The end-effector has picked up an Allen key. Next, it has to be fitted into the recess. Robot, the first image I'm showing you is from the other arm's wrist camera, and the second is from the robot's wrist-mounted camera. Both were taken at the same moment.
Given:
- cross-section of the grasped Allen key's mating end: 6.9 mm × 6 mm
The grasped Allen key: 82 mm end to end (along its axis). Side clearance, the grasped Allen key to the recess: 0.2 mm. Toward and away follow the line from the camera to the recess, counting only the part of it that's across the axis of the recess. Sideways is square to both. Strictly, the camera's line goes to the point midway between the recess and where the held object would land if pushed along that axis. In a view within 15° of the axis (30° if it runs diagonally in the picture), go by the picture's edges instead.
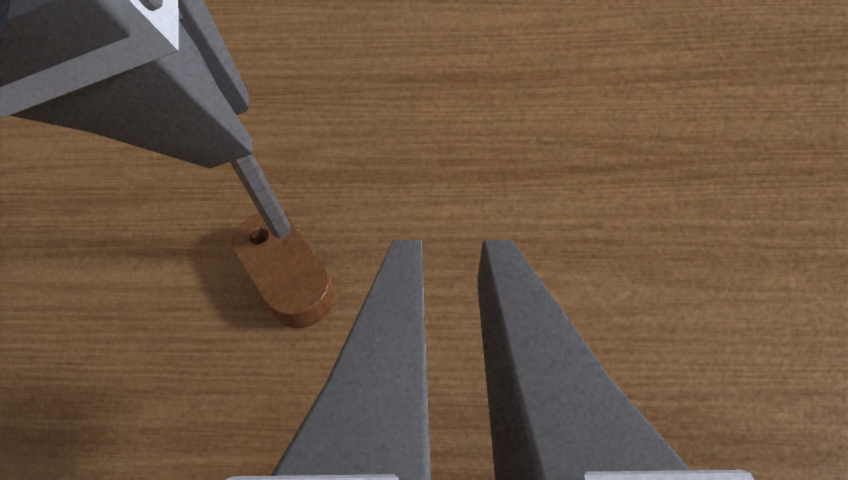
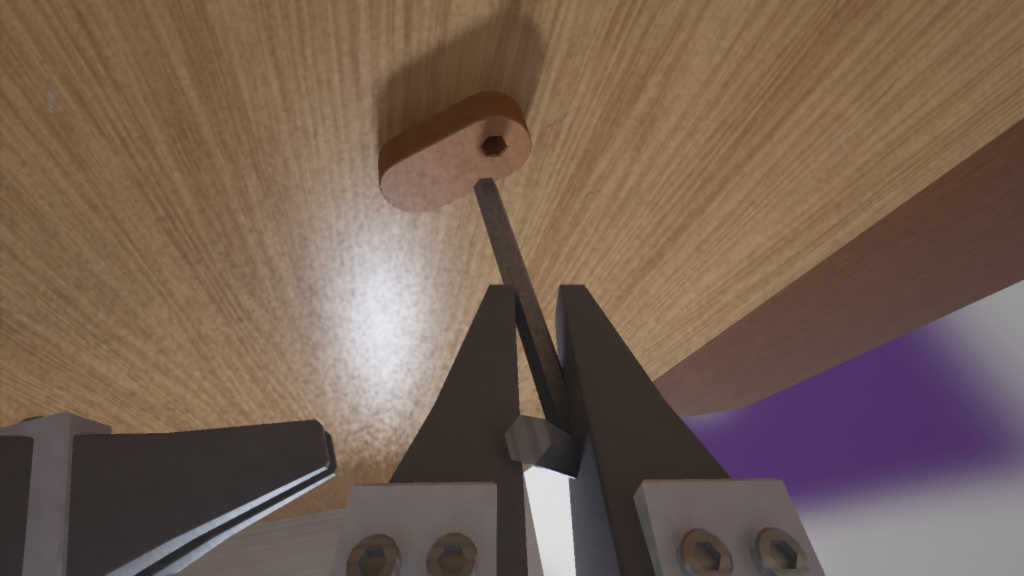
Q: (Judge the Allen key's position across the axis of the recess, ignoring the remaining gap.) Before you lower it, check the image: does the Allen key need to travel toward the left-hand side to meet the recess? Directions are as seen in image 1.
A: Yes
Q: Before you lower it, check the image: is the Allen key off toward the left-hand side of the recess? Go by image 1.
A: No
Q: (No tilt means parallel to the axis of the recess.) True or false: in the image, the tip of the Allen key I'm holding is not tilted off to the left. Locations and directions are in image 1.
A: True
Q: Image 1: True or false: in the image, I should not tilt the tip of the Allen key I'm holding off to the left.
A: False
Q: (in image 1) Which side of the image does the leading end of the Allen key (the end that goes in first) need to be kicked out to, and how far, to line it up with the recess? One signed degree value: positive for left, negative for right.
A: 2.3°
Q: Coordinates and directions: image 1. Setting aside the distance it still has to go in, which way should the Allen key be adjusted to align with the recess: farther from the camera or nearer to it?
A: Farther
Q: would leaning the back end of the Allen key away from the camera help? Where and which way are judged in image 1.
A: no
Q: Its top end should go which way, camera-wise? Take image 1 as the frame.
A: Toward the camera.
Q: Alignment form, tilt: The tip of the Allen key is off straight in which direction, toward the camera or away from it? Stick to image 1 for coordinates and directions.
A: The tip is off straight by 4.7° toward the camera.
